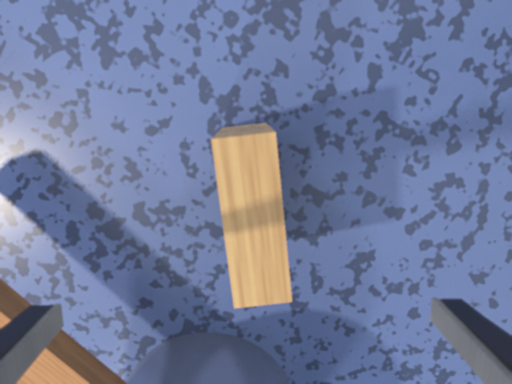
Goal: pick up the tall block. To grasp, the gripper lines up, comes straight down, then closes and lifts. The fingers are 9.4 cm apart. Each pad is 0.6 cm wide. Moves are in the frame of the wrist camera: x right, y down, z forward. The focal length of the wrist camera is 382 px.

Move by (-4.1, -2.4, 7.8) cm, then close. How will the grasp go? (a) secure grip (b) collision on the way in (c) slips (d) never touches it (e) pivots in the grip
b
